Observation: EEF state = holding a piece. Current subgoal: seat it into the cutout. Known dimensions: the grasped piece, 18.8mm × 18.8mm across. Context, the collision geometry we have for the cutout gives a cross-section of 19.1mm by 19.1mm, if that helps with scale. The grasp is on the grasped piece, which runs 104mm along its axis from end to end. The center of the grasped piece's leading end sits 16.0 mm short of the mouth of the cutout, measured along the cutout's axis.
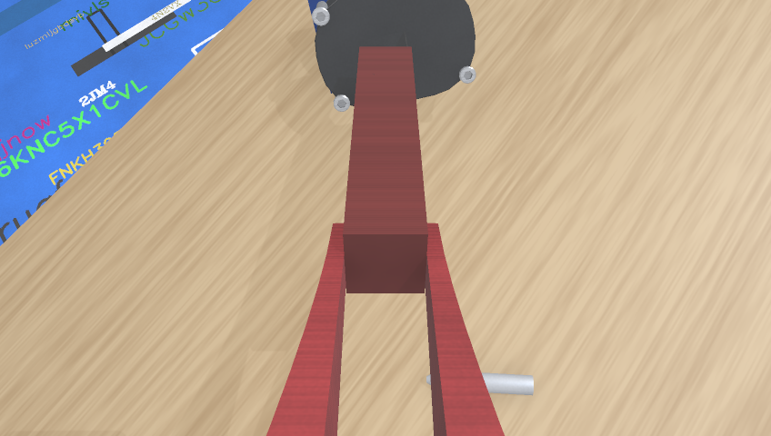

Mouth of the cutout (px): [385, 61]
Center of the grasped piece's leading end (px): [385, 71]
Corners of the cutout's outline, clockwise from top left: [356, 41], [405, 31], [413, 79], [367, 90]
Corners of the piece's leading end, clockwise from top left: [359, 46], [411, 46], [410, 94], [360, 94]
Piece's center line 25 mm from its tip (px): [385, 103]
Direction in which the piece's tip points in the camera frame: [0.00, -0.63, 0.78]
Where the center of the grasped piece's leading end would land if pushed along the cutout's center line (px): [381, 63]
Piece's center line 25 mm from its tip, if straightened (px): [392, 84]
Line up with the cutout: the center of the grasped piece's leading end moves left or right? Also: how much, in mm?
1.6 mm right
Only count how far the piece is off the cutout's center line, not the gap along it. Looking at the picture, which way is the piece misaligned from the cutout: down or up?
Down
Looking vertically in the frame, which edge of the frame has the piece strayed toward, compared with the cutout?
The bottom edge
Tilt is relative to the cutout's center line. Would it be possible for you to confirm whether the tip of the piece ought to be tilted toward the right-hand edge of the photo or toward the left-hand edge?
It ought to be tilted toward the left-hand edge.
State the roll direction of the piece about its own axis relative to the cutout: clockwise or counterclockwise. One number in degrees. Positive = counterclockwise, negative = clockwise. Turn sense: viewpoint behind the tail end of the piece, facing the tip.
-11
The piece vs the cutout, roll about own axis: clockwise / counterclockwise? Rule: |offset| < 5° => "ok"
Clockwise
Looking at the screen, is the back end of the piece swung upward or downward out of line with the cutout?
downward
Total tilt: 15°
